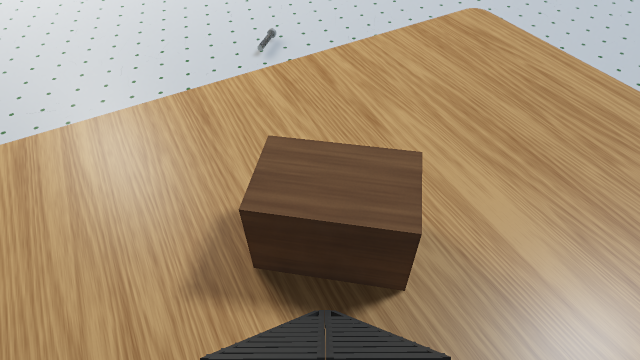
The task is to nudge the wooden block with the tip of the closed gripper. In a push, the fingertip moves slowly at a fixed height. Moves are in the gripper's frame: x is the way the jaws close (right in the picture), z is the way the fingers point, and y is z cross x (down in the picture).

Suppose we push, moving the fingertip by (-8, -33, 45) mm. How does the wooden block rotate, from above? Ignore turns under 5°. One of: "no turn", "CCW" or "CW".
CW
